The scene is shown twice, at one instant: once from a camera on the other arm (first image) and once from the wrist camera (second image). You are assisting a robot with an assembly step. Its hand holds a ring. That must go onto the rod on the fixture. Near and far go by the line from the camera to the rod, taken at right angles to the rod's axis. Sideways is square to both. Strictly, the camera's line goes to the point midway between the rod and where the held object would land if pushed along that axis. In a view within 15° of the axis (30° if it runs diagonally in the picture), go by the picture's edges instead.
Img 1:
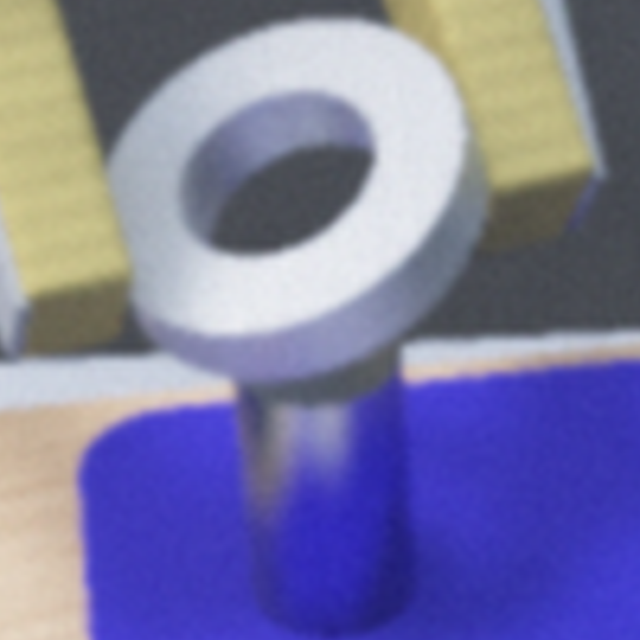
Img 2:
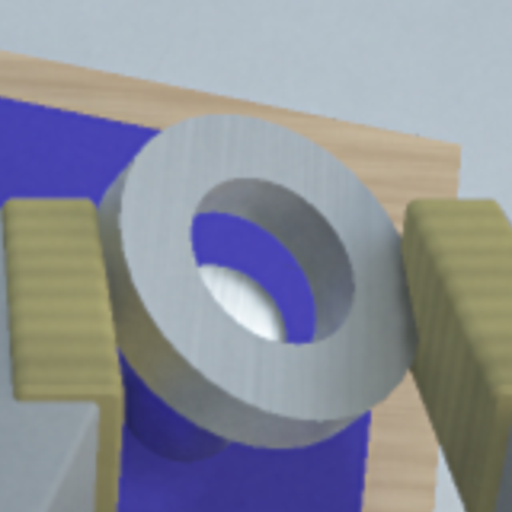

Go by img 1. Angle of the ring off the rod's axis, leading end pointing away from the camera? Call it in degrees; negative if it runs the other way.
14
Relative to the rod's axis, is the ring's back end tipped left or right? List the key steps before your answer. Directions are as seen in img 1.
Leading end at [306, 225]
10 mm back along its center line: [261, 146]
If it were straight, that would be at [298, 119]
The difference has a component of 38.5 px left
At about 13.14 px/mm, that's 38.5 / 13.14 = 2.9 mm
Its back end leans asin(2.9 / 10) = 17° that way, so its leading end points right
Final answer: Left
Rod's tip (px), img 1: [316, 354]
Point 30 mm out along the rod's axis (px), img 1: [291, 38]
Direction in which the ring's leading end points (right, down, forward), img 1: [0.35, 0.56, 0.75]
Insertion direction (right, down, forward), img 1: [0.07, 0.78, 0.62]
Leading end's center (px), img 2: [237, 291]
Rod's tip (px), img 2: [216, 333]
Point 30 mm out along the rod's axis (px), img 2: [272, 223]
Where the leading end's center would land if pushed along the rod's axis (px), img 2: [215, 333]
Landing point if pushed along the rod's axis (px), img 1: [316, 354]
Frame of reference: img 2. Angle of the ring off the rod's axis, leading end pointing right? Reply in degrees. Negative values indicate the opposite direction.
-13
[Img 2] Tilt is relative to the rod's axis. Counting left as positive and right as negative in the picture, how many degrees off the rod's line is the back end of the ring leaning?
-13°
